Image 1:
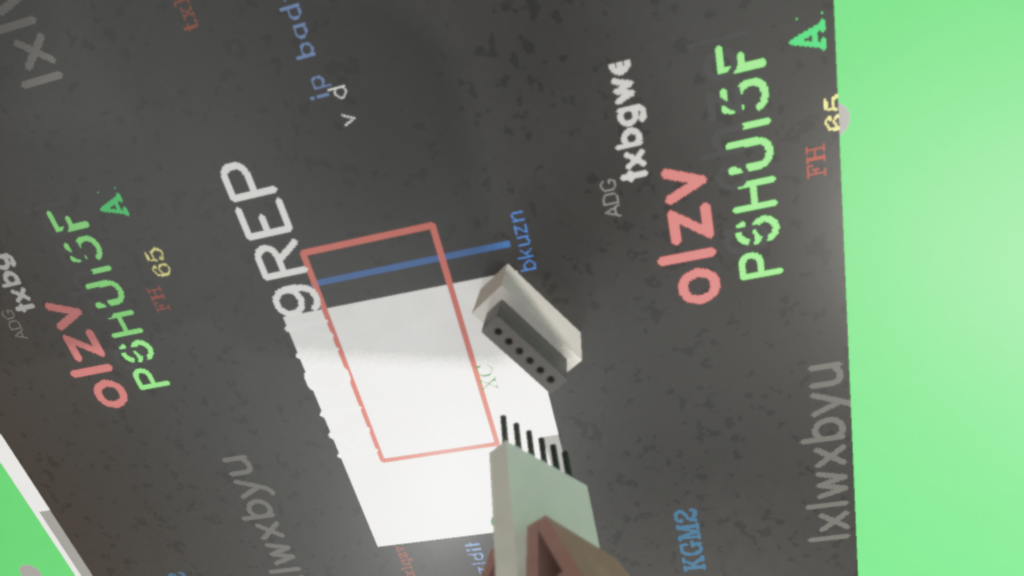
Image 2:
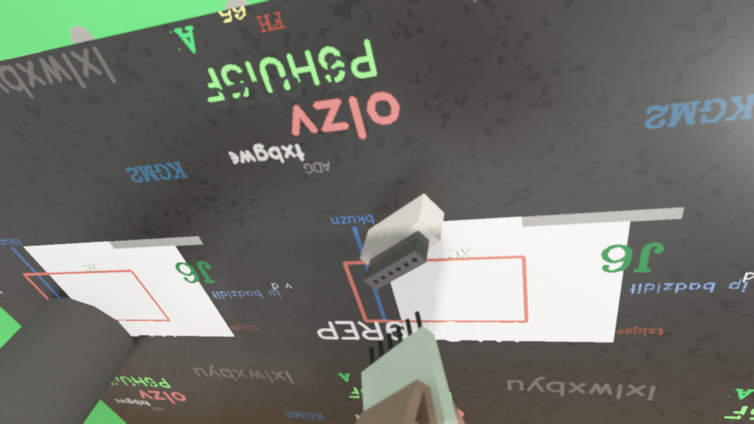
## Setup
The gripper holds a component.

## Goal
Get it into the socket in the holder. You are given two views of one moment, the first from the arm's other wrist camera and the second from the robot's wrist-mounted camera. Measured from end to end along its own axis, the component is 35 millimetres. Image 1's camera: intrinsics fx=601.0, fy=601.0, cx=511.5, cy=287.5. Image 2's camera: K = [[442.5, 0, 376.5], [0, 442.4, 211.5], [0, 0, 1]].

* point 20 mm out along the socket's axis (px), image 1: [518, 403]
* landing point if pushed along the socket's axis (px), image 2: [405, 265]
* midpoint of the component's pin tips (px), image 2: [393, 331]
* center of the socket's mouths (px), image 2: [394, 271]
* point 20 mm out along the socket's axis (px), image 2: [383, 321]
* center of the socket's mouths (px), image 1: [524, 356]
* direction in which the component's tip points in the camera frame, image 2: [-0.08, -0.49, 0.87]
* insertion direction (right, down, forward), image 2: [0.18, -0.62, 0.77]
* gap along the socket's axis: 0.0256 m
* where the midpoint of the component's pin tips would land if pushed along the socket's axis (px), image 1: [540, 370]
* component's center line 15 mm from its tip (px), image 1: [544, 502]
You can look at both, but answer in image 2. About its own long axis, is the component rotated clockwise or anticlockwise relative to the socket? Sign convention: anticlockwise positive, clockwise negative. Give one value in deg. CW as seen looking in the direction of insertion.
0
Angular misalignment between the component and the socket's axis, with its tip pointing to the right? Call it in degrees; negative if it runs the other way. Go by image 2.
-14
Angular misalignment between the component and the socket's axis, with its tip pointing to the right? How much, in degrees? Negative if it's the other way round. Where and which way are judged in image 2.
-14
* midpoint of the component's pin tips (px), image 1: [534, 435]
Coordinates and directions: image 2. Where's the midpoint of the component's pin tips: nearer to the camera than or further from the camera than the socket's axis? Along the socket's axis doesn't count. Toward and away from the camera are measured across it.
nearer
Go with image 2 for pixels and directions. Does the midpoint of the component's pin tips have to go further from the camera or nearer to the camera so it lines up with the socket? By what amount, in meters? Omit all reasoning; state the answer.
further, 0.0041 m
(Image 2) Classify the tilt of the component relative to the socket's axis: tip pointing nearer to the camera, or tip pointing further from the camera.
further
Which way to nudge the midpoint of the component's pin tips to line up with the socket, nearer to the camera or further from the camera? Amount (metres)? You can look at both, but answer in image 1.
nearer, 0.0033 m
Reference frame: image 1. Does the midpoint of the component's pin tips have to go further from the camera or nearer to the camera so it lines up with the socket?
nearer
